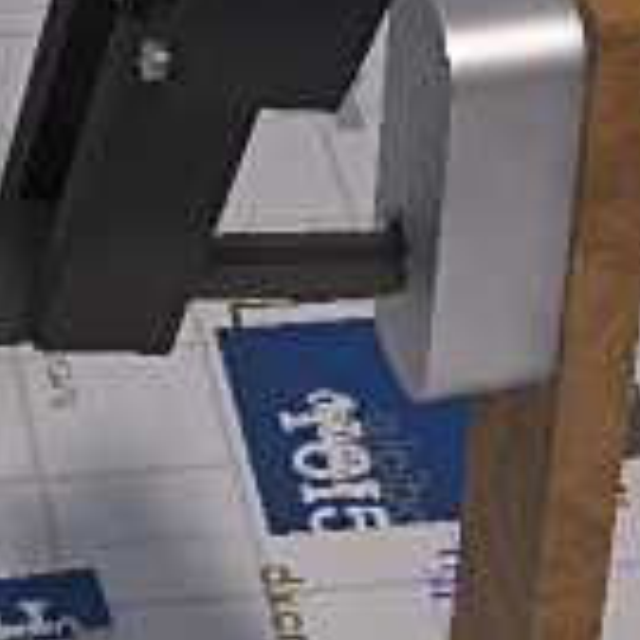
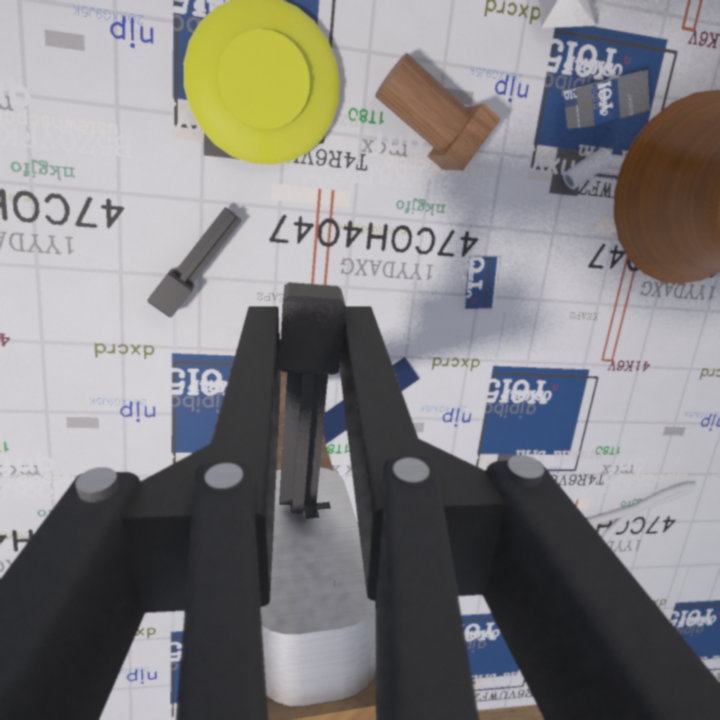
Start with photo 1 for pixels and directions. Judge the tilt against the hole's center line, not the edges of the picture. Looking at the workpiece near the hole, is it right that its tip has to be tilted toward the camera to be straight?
No
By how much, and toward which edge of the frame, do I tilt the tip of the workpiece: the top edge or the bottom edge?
6° toward the top edge
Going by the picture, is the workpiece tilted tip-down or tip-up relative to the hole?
tip-down
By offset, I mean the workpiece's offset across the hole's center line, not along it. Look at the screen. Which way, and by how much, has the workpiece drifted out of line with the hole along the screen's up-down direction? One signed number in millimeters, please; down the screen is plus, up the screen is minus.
+2.9 mm
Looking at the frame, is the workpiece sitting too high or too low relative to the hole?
Too low
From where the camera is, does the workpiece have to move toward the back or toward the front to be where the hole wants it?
back
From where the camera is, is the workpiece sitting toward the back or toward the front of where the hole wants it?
front
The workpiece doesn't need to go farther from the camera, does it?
Yes, it does.
